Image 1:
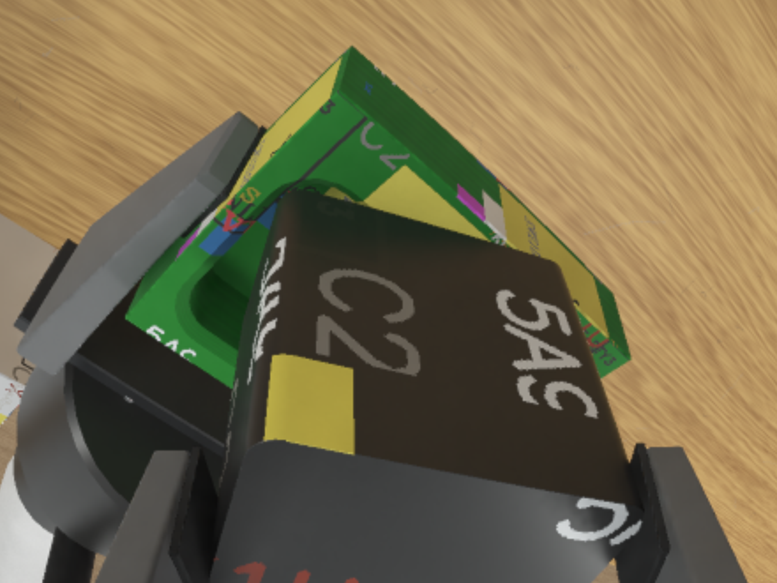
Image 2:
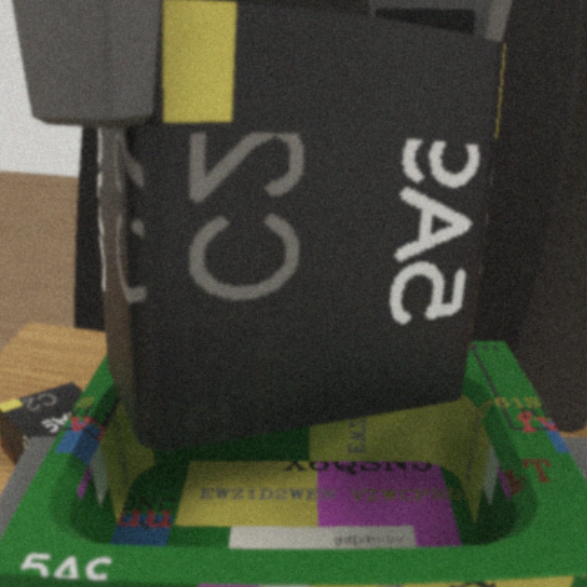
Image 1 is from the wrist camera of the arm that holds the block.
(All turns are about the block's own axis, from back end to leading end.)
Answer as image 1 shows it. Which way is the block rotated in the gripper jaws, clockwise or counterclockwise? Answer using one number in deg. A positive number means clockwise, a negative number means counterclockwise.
21
